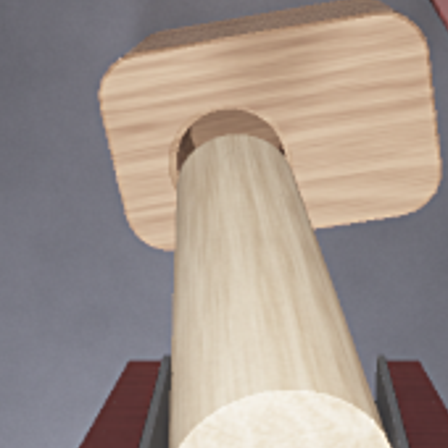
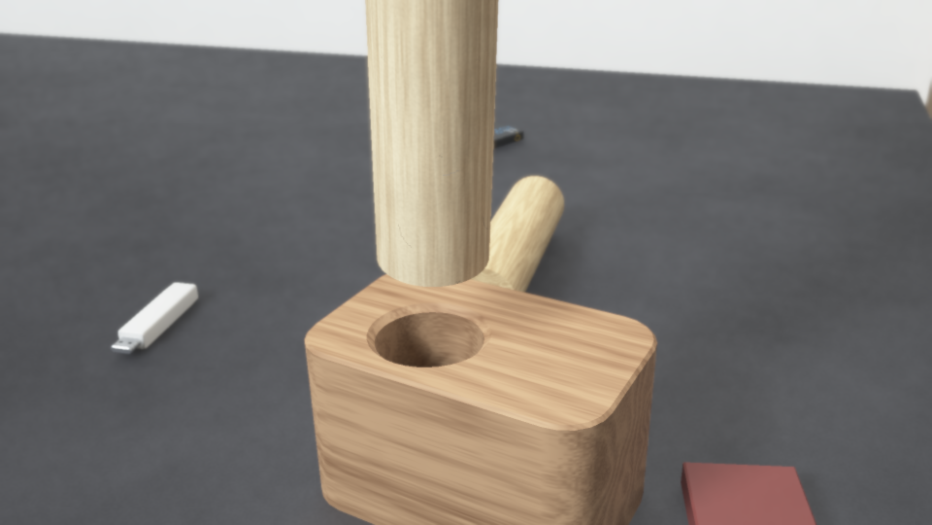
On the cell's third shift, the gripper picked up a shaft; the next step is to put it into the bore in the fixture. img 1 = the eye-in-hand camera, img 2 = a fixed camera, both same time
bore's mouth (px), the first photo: x=230, y=164
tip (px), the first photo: x=236, y=191
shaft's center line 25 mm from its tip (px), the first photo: x=243, y=234
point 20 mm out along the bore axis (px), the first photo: x=226, y=186
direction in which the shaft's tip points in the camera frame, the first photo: [-0.10, -0.38, 0.92]
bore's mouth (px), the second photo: x=429, y=333
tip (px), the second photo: x=433, y=255
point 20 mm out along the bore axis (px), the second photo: x=426, y=264
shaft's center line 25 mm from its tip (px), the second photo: x=432, y=164
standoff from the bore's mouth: 23.5 mm
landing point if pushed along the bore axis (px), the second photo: x=436, y=336
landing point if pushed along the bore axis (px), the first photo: x=240, y=164
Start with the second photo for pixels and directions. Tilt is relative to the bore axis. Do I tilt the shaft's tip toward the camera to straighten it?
Yes.
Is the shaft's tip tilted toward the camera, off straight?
No.
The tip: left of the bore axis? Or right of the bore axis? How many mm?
1.8 mm right
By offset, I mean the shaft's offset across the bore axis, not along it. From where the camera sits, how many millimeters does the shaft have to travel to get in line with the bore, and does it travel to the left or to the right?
1.8 mm, to the left
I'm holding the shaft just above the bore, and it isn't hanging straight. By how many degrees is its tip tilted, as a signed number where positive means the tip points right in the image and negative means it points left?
-1.5°
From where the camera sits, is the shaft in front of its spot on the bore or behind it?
in front
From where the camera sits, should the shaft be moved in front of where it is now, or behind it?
behind
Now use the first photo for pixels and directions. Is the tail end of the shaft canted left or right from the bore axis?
right
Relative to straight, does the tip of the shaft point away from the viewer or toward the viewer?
toward
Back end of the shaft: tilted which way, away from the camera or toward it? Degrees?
Away from the camera, 3.0°
